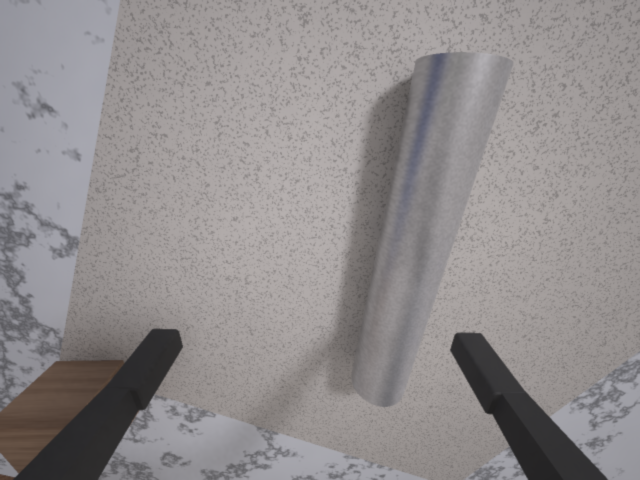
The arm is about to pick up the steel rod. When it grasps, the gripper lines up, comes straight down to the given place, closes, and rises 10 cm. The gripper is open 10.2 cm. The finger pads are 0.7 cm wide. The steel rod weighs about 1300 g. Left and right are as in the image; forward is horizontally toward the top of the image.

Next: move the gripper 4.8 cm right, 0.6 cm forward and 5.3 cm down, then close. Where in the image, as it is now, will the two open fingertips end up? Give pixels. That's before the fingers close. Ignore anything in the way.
(311, 256) and (496, 259)

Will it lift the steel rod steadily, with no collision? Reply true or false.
true

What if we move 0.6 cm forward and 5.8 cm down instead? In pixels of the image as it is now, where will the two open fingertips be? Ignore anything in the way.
(228, 253) and (407, 256)

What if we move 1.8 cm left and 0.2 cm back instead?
(137, 342) and (404, 346)
